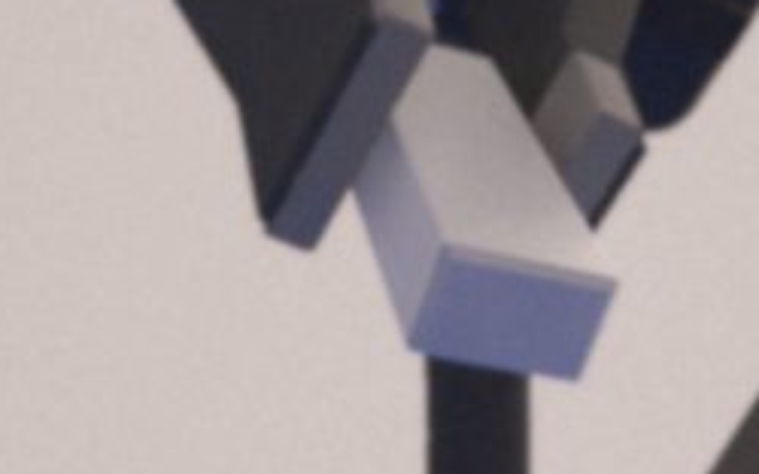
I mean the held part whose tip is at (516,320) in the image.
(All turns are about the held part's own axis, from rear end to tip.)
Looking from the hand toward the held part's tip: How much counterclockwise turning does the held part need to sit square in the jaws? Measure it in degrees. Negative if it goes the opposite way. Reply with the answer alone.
9.5
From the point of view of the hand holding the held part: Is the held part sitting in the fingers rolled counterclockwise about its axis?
No
